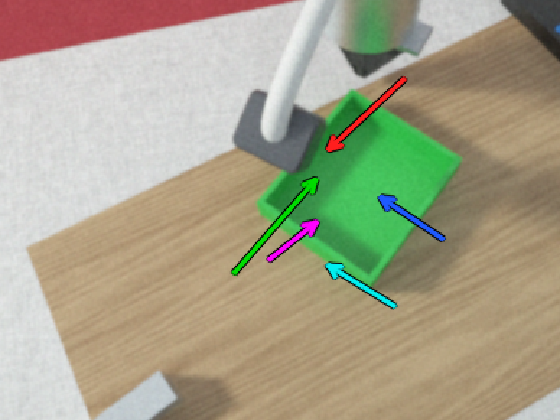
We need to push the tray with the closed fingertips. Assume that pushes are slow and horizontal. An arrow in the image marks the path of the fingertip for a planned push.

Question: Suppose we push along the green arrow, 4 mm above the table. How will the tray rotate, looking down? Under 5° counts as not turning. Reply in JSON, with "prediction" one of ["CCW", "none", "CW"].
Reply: {"prediction": "CW"}
